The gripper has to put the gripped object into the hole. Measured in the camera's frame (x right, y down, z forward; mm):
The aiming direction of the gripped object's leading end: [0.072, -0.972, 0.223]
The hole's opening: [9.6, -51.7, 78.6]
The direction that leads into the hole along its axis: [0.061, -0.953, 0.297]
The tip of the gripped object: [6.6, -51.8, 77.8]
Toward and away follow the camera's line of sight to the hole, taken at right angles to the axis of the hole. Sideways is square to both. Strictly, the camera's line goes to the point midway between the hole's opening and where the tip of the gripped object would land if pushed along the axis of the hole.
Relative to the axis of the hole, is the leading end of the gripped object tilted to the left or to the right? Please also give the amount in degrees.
right, 0.9°
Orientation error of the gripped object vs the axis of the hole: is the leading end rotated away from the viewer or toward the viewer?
toward
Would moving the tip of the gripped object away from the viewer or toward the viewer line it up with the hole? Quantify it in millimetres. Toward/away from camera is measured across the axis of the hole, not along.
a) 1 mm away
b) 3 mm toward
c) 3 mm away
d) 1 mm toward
a
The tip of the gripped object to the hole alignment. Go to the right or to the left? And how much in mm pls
right, 3 mm
